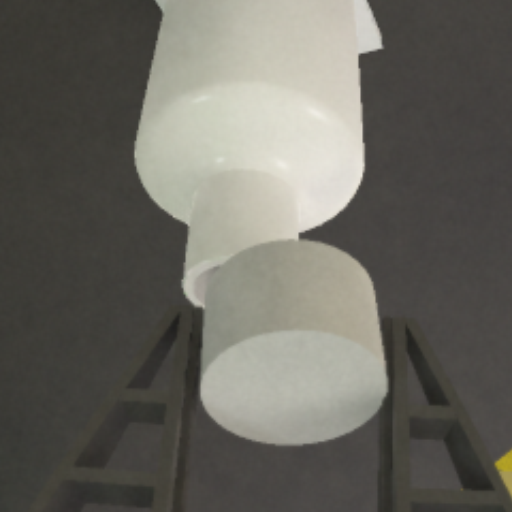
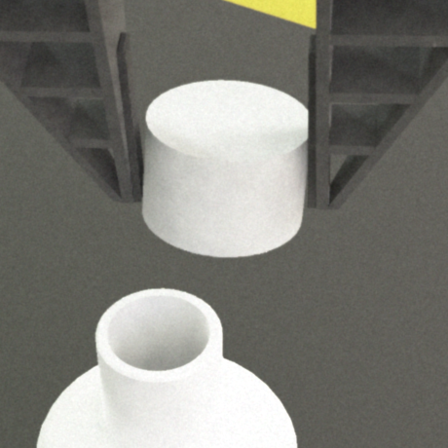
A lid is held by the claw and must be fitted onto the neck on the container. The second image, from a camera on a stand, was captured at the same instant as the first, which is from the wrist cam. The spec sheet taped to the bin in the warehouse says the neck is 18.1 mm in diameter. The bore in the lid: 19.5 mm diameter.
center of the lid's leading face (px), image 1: (289, 301)
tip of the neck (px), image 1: (239, 291)
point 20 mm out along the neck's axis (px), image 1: (231, 406)
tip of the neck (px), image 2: (158, 332)
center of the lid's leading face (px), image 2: (221, 213)
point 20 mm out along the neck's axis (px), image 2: (152, 231)
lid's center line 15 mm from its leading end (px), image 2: (228, 121)
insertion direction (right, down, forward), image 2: [0.10, 0.68, 0.73]
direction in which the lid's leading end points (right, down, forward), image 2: [0.01, 0.80, 0.60]
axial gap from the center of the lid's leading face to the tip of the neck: 10.7 mm
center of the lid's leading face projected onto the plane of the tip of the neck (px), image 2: (222, 266)
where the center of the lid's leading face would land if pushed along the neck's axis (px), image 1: (291, 238)
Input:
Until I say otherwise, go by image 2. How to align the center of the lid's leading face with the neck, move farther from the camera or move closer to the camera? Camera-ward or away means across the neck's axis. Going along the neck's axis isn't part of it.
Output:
closer
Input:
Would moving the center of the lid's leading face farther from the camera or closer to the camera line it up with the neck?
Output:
closer
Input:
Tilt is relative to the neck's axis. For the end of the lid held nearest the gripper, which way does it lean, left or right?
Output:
right
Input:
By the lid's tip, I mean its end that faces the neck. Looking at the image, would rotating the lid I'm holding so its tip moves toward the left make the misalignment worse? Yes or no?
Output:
Yes
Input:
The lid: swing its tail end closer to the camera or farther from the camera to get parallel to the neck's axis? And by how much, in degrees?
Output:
closer, 11°
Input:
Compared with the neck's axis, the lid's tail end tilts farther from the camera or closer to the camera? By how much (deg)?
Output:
farther, 11°
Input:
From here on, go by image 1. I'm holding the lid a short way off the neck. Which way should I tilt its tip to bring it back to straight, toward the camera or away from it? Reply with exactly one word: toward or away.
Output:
toward
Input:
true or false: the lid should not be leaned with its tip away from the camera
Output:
true
